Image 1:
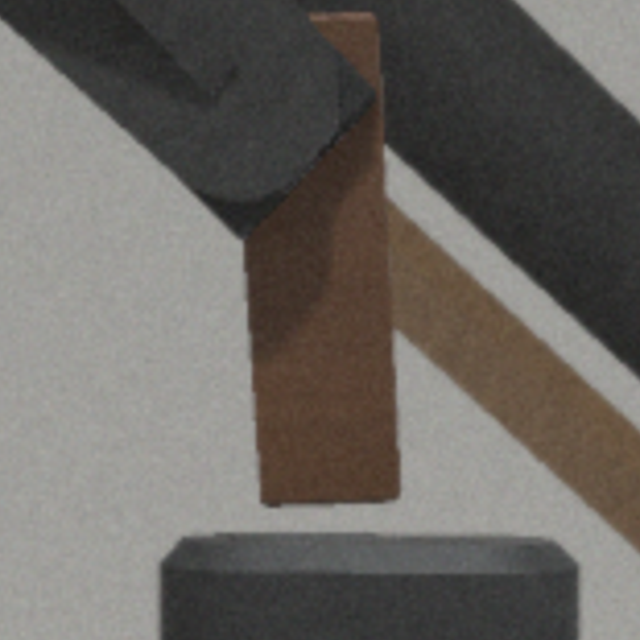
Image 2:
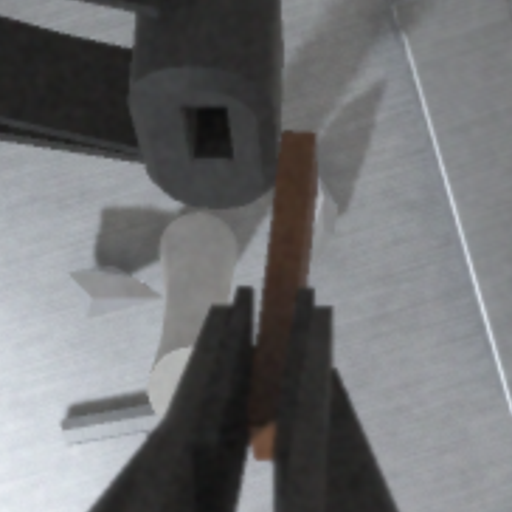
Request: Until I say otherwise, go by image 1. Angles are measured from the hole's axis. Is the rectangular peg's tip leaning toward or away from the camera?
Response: It's leaning away from the camera.
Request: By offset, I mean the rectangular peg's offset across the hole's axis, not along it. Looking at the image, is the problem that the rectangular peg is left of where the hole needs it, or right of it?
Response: It's right of it.
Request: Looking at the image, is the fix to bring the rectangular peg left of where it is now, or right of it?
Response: The fix is to bring it left.
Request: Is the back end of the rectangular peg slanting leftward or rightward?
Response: It slants leftward.
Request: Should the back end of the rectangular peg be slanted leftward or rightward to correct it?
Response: It should be slanted rightward.
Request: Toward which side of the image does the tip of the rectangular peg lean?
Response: Right
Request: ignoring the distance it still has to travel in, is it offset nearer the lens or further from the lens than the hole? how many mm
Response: further from the lens, 10.3 mm
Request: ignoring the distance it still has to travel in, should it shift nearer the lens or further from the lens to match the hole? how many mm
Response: nearer the lens, 10.3 mm
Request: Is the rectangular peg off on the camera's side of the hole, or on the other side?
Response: the other side
